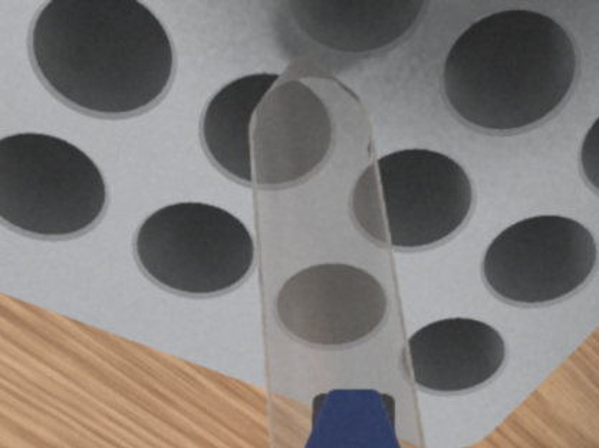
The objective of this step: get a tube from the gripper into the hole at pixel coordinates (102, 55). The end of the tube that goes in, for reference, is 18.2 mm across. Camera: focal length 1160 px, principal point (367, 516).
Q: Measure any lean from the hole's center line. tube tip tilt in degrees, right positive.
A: -3

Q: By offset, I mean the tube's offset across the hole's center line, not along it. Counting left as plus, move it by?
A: 31.0 mm
